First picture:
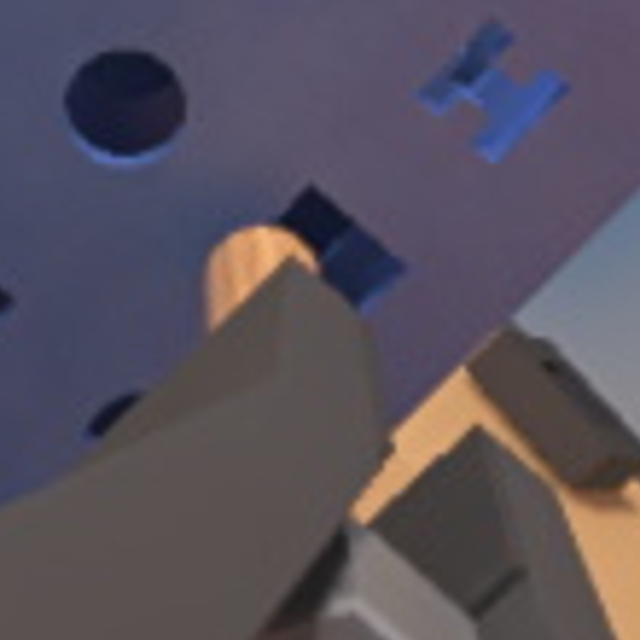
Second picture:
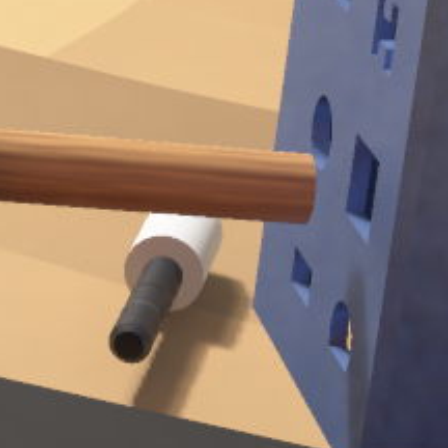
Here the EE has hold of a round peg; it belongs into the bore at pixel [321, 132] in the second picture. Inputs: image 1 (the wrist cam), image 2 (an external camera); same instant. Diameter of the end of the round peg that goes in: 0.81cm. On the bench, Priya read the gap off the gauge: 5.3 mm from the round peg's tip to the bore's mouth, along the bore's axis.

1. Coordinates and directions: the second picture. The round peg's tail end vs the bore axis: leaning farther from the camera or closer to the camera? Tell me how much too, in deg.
Farther, 1°
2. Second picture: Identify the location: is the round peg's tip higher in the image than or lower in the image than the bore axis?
Lower
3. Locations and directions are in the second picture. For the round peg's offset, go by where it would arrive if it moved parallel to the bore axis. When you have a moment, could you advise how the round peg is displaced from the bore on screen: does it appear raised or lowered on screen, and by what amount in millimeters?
Lowered, 6.8 mm
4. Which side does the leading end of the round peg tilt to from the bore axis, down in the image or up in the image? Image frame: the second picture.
Down
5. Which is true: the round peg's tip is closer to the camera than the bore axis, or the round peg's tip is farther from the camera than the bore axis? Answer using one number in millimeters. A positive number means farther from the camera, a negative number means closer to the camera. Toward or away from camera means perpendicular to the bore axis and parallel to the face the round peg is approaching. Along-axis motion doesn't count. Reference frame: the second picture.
-13.3
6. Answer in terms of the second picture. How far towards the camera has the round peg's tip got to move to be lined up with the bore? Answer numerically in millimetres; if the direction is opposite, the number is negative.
-13.3
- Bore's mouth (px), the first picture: (125,107)
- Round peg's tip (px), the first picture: (261,282)
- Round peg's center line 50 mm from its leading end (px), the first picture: (289,569)
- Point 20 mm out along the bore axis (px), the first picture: (120,194)
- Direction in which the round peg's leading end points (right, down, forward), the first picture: [0.02, -0.26, 0.97]
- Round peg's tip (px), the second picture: (306,189)
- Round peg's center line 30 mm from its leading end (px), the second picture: (48,169)
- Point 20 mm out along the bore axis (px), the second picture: (158,123)
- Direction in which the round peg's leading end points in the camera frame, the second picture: [0.98, 0.09, 0.16]
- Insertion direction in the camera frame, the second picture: [0.98, 0.06, 0.17]
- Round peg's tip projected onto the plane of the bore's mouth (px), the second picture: (351,191)
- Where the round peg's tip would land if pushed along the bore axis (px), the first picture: (259,257)
